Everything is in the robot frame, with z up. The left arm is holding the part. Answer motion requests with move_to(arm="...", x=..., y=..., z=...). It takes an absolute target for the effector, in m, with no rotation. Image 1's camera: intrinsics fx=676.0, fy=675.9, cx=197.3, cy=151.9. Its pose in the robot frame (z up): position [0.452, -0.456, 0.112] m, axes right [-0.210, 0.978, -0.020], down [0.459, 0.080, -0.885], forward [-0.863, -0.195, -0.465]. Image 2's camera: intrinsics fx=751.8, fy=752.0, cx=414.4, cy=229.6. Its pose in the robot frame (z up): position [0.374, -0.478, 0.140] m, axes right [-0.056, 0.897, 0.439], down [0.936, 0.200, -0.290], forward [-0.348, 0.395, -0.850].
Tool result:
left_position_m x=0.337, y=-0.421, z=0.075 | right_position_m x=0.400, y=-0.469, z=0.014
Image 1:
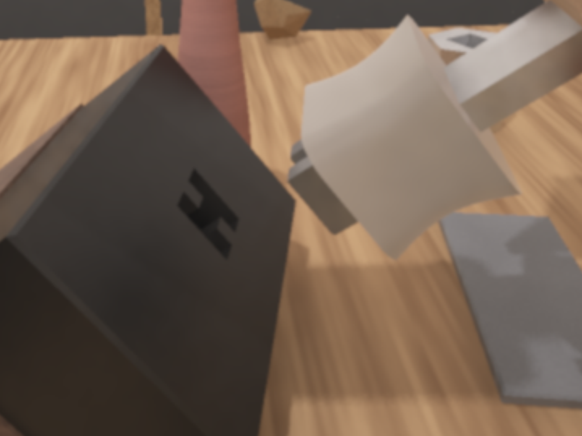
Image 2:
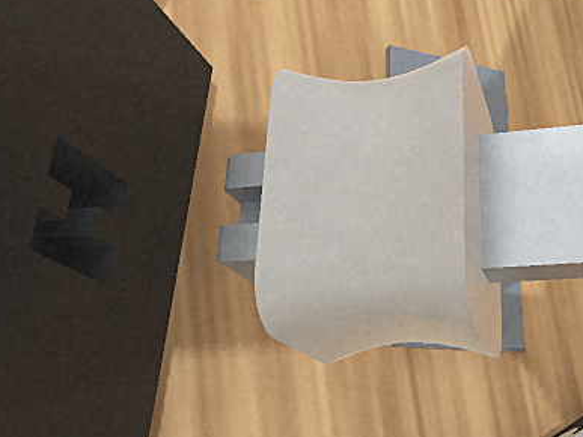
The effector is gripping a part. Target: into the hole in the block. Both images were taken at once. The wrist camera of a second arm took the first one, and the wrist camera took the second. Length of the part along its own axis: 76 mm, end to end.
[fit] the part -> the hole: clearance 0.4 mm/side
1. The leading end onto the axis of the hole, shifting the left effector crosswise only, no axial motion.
move_to(arm="left", x=0.337, y=-0.425, z=0.080)
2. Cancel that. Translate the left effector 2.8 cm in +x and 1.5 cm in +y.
move_to(arm="left", x=0.365, y=-0.406, z=0.075)
